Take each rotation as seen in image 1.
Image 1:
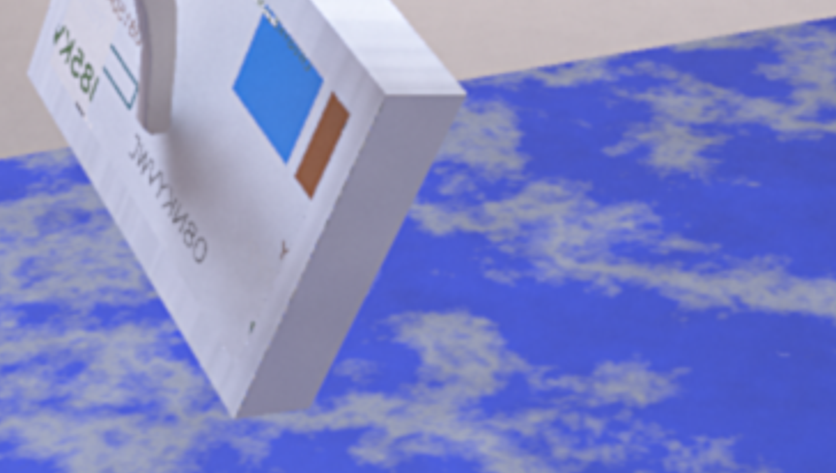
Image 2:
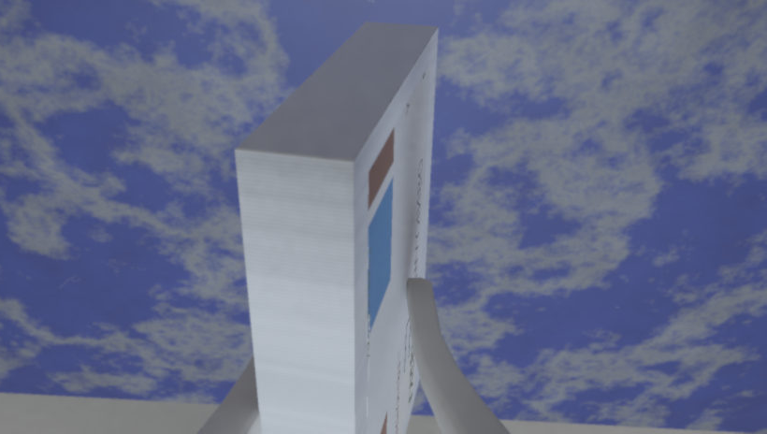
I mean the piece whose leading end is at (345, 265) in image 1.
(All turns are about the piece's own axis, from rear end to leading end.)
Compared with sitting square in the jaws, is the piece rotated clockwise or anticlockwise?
Clockwise
